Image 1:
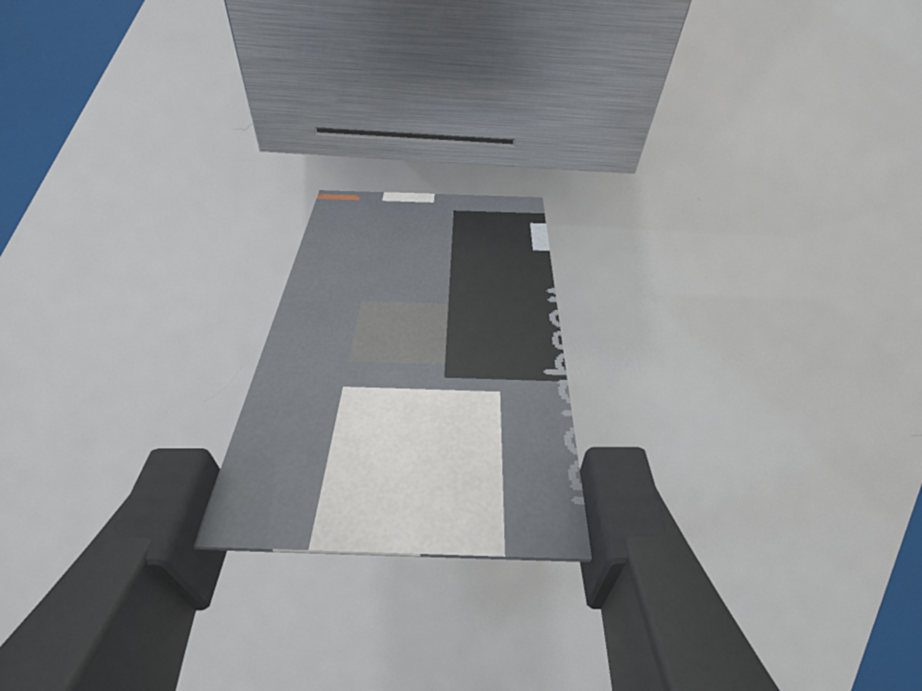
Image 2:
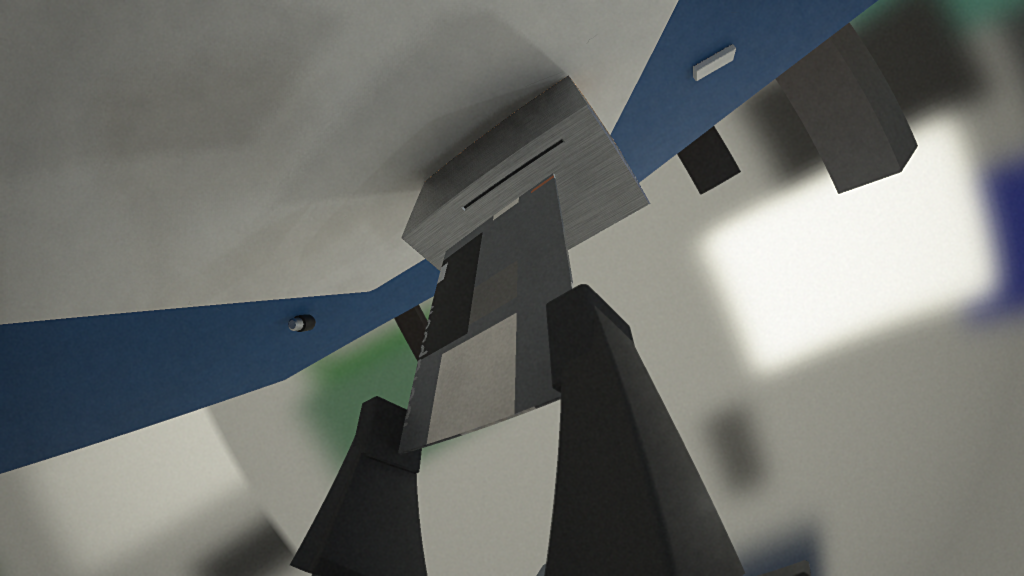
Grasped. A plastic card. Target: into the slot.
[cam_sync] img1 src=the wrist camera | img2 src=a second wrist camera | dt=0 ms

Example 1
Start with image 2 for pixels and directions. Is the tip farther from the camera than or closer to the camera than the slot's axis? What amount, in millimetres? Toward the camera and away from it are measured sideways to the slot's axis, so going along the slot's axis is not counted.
3 mm farther
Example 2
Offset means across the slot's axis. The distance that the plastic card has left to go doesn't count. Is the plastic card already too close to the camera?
No
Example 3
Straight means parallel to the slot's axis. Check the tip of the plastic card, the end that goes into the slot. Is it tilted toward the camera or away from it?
Away from it
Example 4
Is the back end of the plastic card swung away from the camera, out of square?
No
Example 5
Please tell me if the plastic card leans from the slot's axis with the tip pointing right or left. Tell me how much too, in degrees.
1° right
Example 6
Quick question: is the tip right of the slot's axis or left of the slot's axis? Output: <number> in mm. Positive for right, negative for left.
-5
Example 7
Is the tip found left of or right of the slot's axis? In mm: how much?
5 mm left
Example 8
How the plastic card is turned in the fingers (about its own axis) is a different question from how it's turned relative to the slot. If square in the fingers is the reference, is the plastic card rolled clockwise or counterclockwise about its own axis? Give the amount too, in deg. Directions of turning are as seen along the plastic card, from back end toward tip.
1° clockwise
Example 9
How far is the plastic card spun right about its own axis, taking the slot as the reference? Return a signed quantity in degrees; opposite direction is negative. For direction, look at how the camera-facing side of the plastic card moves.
-2
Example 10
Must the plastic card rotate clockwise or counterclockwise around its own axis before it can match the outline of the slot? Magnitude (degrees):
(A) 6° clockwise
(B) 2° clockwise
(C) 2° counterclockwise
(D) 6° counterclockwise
B
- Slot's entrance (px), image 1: [415, 137]
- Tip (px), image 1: [431, 194]
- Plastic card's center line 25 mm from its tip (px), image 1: [423, 262]
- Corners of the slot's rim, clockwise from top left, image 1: [319, 128], [510, 140], [509, 145], [320, 133]
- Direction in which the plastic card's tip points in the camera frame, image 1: [0.02, -0.76, 0.65]
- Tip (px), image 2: [496, 214]
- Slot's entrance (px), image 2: [510, 175]
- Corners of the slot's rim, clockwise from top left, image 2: [464, 206], [559, 141], [561, 143], [466, 208]
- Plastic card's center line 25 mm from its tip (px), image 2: [491, 254]
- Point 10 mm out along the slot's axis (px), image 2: [510, 186]
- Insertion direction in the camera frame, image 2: [0.01, -0.69, 0.73]
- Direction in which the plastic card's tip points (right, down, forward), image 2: [0.02, -0.66, 0.75]
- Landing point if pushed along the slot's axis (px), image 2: [498, 181]
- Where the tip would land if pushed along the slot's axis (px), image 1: [436, 141]
